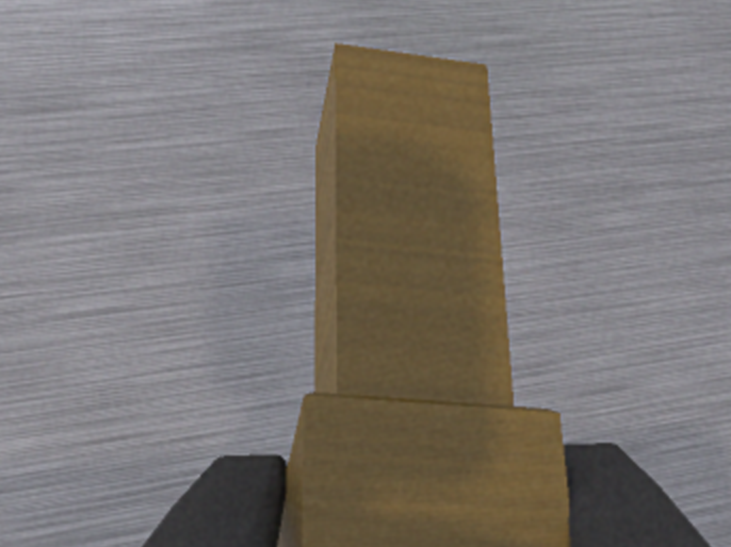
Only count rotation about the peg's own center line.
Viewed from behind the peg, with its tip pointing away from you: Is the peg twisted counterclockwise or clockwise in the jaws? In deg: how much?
12° clockwise

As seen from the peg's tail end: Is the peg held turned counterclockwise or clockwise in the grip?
Clockwise
